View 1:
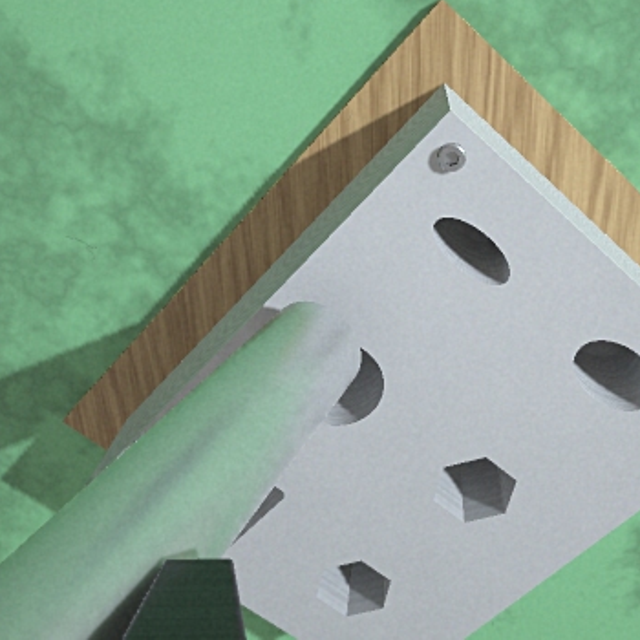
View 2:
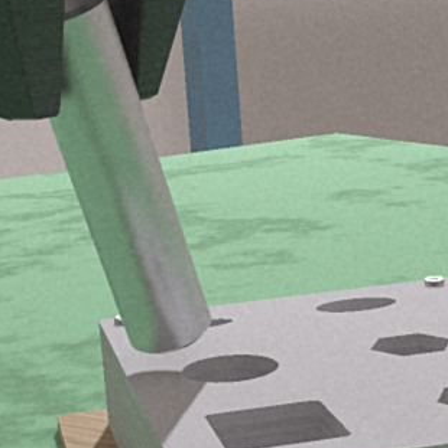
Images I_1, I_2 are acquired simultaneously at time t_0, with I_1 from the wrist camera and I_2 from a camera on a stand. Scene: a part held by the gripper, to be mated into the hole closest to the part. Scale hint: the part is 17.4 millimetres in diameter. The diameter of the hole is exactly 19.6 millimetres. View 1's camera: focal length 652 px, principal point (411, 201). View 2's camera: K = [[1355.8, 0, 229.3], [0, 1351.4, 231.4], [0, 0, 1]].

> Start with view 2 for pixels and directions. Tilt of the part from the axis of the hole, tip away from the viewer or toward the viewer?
Away
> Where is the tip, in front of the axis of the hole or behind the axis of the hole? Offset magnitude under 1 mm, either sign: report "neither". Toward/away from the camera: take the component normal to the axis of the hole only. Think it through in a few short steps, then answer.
View 2: tip at (172, 333), hole at (230, 368)
View 1: tip at (318, 343), hole at (333, 383)
Let g be the gap along the axis, d the offset away from view 2's camera, and s the offset to the right in view 2
s ≈ -11.1 mm
In view 2 it looks 7.9 mm out along the axis: 0.96 g + 0.28 d + 0.01 s = 7.9
In view 1 it looks -6.3 mm out along the axis: 0.6 g - 0.61 d + 0.52 s = -6.3
Solving: g = 6.3 mm, d = 7.1 mm
Answer: Behind
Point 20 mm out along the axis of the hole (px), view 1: (318, 459)
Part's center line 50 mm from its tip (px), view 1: (103, 580)
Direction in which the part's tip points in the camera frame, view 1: [0.33, -0.31, 0.89]
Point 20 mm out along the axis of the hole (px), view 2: (222, 271)
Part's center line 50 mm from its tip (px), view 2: (95, 113)
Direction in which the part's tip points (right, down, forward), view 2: [0.27, 0.87, 0.42]
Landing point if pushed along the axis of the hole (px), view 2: (174, 363)
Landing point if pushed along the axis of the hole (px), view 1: (322, 324)
